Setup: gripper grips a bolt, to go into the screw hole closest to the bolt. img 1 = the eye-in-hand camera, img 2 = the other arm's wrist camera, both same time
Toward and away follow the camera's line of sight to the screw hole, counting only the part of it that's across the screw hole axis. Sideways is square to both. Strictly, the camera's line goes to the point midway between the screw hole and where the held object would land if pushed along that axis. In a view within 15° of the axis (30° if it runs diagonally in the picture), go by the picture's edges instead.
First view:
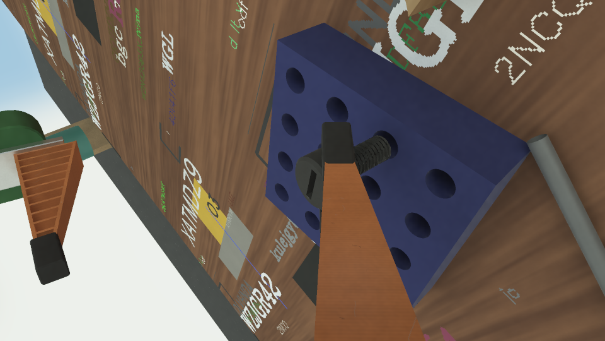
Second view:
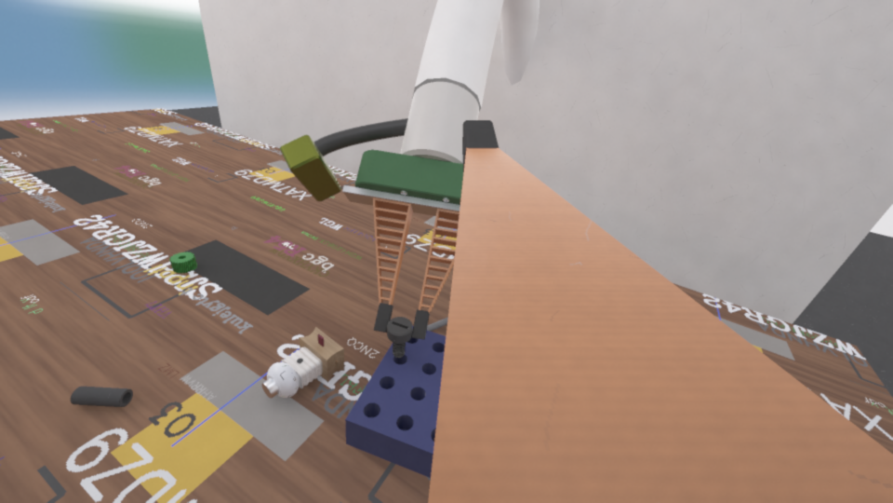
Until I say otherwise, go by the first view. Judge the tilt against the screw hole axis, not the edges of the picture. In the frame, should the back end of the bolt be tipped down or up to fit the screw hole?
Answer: down
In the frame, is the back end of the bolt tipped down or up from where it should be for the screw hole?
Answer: up
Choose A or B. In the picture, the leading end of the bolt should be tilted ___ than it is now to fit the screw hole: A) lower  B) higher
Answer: B
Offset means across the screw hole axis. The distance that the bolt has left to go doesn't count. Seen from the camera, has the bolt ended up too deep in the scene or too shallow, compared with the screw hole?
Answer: Too shallow
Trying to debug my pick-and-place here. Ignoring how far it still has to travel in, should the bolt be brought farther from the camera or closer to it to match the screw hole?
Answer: Farther
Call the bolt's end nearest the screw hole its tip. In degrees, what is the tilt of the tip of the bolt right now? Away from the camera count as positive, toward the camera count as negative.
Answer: -3.1°
